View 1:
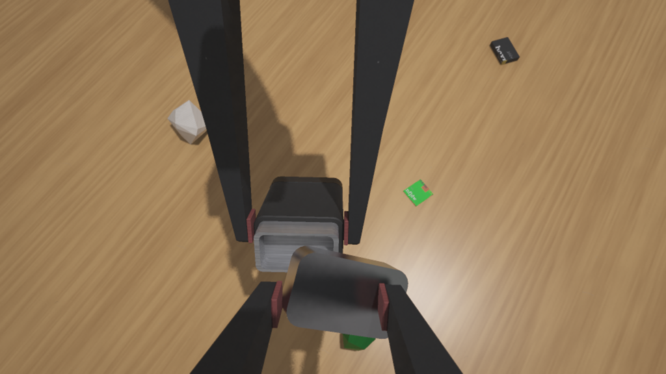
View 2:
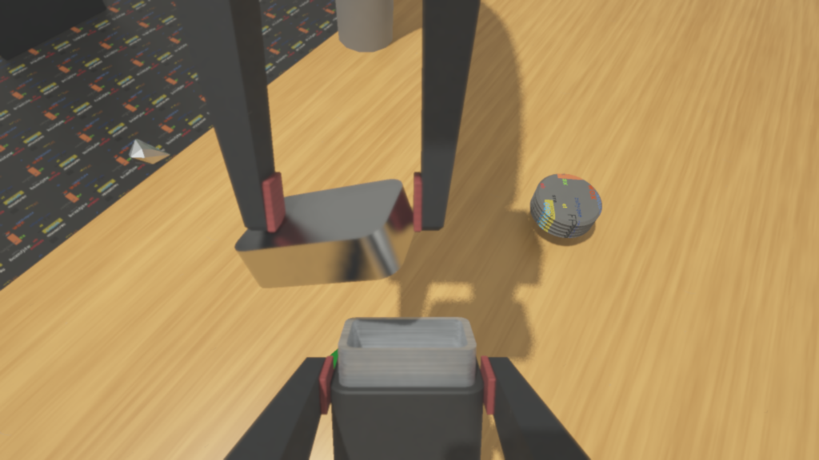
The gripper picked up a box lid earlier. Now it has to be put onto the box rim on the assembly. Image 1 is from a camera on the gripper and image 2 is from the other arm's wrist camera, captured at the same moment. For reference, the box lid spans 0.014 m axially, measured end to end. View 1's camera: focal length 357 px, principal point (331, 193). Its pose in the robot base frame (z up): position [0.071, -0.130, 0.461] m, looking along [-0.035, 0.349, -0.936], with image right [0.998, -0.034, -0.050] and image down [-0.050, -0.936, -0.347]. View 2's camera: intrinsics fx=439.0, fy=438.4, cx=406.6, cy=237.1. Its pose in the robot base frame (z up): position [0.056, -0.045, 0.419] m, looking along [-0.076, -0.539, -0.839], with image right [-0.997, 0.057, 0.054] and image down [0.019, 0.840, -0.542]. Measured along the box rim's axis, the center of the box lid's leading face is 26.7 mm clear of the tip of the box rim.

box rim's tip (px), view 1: (296, 253)
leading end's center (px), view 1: (339, 286)
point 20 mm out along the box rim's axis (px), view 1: (291, 277)
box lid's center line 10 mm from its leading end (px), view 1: (346, 294)
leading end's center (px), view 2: (337, 252)
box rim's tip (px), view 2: (407, 332)
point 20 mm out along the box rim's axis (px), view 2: (407, 272)
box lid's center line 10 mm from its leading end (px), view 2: (324, 226)
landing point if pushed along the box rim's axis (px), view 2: (340, 333)
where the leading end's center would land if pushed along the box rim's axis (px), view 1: (338, 253)

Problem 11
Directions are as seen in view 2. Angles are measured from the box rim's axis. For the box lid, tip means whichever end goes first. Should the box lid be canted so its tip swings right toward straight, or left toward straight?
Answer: Left

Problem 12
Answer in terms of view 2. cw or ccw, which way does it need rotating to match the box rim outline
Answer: ccw

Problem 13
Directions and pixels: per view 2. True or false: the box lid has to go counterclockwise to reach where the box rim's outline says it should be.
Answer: True.

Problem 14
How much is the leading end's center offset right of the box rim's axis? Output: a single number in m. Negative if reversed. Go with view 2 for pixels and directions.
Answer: -0.0210

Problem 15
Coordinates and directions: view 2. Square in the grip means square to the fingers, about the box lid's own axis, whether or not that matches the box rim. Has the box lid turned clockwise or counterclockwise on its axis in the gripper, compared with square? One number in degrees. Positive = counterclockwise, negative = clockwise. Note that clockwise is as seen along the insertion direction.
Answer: -14

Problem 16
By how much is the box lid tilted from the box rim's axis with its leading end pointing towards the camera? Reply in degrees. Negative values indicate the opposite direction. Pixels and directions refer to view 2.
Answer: -19

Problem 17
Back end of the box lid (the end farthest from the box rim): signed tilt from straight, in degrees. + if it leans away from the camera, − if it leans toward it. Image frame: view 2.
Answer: -19°

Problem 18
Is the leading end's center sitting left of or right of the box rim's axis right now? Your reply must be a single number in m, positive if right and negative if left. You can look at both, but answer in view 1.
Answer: 0.0209

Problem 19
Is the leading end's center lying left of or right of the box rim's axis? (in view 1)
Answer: right
